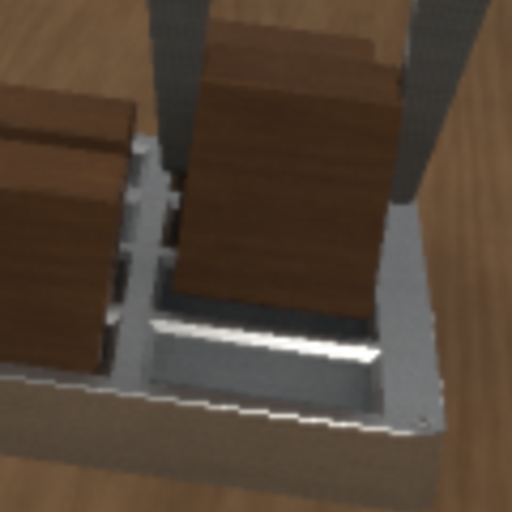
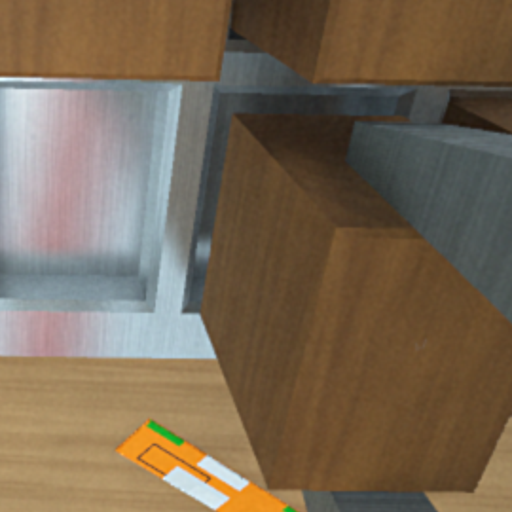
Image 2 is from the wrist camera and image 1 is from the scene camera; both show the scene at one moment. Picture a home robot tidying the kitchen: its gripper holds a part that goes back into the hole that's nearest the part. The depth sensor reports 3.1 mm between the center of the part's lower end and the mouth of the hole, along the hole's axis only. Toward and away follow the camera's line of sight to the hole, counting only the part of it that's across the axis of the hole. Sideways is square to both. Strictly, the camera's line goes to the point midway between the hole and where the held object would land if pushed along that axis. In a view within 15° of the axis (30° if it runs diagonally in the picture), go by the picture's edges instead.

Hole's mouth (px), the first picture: [265, 296]
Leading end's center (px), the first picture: [271, 285]
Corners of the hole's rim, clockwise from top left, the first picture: [166, 258], [367, 286], [370, 337], [159, 307]
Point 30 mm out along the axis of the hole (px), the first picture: [282, 176]
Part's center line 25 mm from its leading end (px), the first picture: [285, 185]
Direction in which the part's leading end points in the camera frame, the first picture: [-0.11, 0.96, 0.26]
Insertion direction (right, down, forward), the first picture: [-0.11, 0.96, 0.26]
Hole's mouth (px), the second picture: [288, 210]
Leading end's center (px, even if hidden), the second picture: [291, 221]
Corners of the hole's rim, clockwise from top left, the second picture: [222, 95], [404, 98], [344, 308], [190, 306]
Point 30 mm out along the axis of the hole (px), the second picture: [345, 281]
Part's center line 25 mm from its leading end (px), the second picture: [339, 280]
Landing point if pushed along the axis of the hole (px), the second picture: [287, 215]
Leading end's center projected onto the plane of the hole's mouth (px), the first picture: [269, 297]

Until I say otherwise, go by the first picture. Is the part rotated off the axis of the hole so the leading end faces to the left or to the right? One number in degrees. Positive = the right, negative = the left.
0

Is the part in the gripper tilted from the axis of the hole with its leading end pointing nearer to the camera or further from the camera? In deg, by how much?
0°

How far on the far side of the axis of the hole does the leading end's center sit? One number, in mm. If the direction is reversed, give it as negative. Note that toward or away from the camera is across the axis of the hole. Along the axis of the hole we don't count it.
-0.1
